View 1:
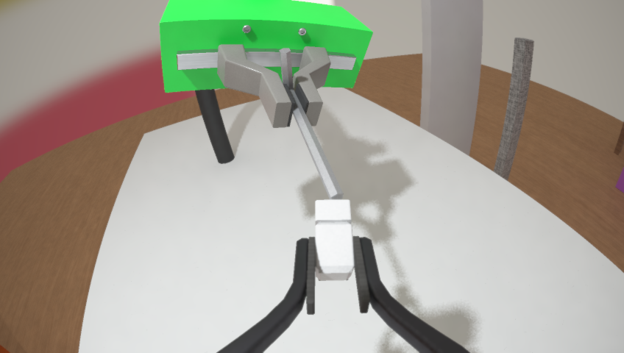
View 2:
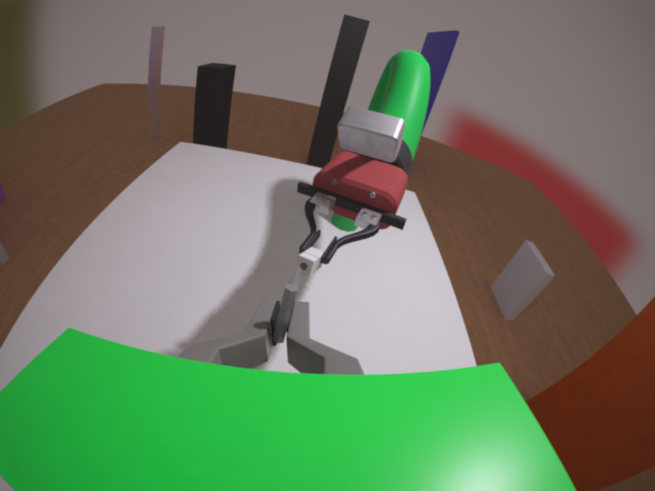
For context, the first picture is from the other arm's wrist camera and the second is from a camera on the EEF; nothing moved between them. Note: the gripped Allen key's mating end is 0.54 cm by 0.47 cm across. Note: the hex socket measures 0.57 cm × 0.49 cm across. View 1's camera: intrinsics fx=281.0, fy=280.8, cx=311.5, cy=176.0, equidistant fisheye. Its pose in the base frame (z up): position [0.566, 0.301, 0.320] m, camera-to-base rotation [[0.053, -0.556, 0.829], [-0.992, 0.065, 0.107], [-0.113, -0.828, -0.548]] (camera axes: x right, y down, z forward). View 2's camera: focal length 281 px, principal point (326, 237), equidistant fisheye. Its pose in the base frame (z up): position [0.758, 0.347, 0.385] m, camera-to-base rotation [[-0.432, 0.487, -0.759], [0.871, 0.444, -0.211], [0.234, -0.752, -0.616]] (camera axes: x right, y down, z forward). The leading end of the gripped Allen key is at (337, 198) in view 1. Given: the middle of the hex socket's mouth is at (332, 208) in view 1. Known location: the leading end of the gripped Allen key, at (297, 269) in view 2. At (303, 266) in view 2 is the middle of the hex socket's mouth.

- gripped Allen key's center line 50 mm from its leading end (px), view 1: (297, 110)
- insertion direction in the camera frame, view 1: [-0.01, 0.81, -0.59]
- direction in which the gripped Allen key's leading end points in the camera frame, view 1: [0.31, 0.76, -0.57]
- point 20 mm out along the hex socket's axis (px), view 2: (290, 276)
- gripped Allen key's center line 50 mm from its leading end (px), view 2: (285, 312)
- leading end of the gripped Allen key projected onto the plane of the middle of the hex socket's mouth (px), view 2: (300, 266)
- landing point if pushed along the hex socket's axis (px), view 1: (337, 210)
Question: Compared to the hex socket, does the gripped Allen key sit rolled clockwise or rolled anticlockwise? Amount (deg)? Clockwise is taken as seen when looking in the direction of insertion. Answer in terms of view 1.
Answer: Hard to tell from this view: probably between 7° clockwise and 24° anticlockwise. I'd look again from closer, or from another side.
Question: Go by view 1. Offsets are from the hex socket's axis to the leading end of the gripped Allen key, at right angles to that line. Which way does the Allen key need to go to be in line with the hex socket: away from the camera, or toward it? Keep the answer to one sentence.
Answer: It needs to go toward the camera.
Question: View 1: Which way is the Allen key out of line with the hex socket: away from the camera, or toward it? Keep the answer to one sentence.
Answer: It is out of line away from the camera.
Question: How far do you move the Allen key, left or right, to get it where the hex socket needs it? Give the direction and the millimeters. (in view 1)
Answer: 2 mm left
